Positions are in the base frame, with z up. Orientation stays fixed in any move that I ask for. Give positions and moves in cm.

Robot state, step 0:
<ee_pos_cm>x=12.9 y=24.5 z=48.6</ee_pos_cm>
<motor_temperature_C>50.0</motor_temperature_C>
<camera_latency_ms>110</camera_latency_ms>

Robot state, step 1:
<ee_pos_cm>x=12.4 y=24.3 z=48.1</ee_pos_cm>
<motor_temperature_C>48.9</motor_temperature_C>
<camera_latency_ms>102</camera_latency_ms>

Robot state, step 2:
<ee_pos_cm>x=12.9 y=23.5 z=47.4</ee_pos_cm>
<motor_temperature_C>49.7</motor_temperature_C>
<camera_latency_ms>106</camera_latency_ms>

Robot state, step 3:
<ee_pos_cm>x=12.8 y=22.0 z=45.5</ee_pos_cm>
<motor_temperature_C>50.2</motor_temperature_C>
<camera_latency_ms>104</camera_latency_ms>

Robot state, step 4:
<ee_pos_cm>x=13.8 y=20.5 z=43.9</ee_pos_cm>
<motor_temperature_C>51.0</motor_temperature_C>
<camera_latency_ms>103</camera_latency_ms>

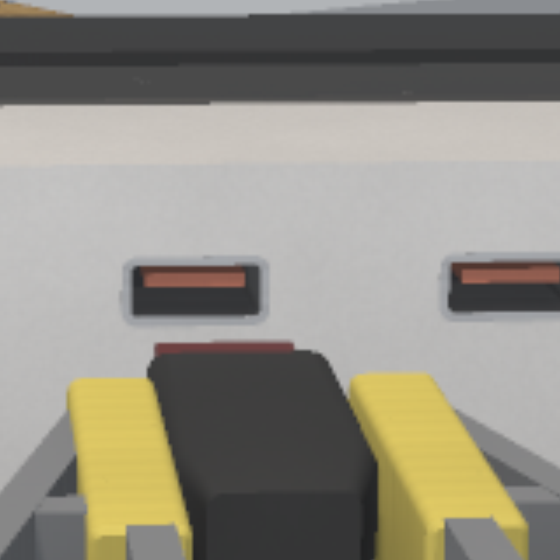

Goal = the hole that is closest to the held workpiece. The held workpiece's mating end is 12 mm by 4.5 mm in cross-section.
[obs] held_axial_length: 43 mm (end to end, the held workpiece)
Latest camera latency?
103 ms
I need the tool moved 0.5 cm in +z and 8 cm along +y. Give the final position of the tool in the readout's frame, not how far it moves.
x=13.8 y=28.5 z=44.4
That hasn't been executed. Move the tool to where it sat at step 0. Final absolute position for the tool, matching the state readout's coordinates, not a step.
x=12.9 y=24.5 z=48.6
